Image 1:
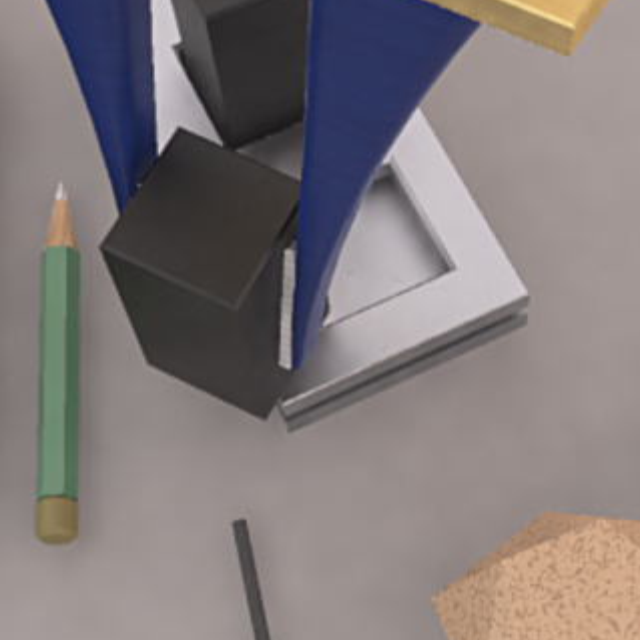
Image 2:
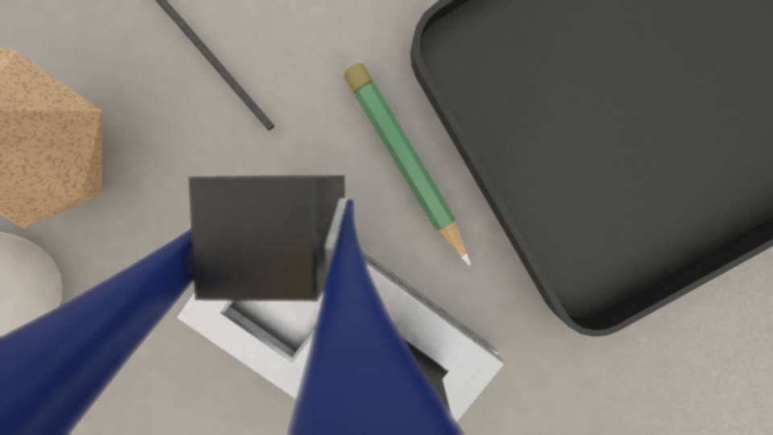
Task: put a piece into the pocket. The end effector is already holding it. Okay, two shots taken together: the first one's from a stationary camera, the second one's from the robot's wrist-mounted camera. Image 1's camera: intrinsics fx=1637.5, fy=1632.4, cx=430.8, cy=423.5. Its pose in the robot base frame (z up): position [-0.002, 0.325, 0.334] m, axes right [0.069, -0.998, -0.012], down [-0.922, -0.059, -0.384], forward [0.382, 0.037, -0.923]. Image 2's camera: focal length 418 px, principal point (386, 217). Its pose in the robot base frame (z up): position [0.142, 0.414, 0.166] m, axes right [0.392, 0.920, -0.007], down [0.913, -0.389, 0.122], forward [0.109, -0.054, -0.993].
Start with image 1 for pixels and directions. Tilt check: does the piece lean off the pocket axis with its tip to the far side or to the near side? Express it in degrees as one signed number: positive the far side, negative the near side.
1
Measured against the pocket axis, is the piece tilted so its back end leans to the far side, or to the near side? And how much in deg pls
near side, 1°
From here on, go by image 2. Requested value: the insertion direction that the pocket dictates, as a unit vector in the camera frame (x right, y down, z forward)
[0.01, -0.12, 0.99]
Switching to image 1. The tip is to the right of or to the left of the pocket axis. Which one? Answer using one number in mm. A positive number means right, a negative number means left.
-29
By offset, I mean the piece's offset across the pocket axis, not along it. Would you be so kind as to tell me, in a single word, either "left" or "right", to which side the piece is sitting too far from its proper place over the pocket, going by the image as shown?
left
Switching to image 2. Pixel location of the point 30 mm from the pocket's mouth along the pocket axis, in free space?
(255, 336)
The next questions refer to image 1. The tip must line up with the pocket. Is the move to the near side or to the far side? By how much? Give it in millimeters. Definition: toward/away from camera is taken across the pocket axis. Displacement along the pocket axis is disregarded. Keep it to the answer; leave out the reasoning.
far side, 20 mm
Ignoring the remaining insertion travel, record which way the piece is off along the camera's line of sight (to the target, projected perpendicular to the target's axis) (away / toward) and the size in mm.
Toward, 20 mm
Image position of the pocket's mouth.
(356, 239)
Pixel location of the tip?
(240, 339)
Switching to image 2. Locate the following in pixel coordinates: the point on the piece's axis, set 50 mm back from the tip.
(260, 236)
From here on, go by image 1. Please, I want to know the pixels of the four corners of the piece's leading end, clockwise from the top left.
(216, 263), (326, 313), (264, 418), (153, 364)
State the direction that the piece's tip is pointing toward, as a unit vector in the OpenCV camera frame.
[0.00, 0.36, 0.93]
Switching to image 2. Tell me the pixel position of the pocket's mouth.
(281, 304)
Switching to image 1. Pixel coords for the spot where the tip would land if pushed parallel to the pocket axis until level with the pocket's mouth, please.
(241, 343)
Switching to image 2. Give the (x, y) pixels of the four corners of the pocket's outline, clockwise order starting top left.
(270, 247), (338, 295), (291, 359), (223, 312)
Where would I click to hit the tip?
(305, 215)
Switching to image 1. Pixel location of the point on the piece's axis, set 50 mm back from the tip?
(209, 228)
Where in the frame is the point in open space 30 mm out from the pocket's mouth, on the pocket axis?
(348, 168)
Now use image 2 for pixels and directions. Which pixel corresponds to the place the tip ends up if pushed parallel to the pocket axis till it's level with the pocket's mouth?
(306, 214)
